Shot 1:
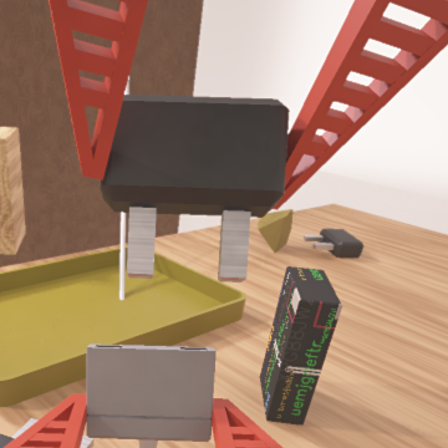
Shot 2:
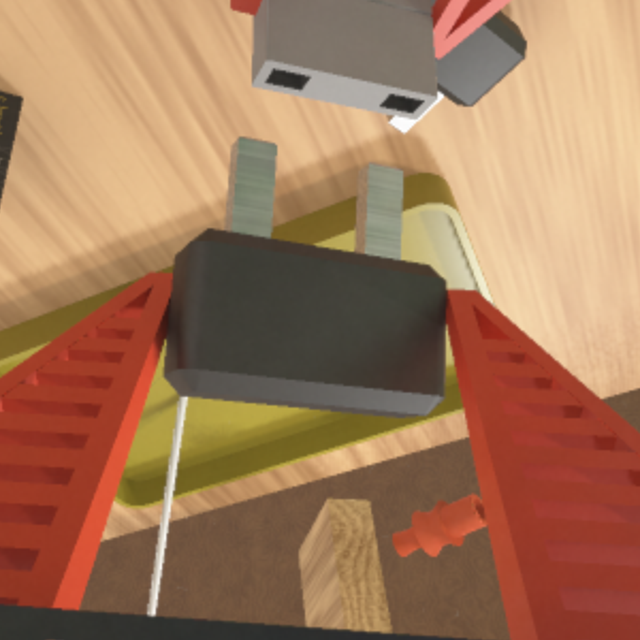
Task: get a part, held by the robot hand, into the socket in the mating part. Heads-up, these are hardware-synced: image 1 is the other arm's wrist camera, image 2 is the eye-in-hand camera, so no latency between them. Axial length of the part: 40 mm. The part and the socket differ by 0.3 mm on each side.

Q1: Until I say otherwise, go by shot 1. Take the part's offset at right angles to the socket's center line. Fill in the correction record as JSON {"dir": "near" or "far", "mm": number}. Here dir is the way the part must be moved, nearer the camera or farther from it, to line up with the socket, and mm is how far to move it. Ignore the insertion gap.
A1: {"dir": "far", "mm": 5.6}
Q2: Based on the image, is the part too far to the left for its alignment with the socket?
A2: No
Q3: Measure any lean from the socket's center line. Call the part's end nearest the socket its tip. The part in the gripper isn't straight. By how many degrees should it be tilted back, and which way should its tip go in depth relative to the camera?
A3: 7°, tip away from the camera
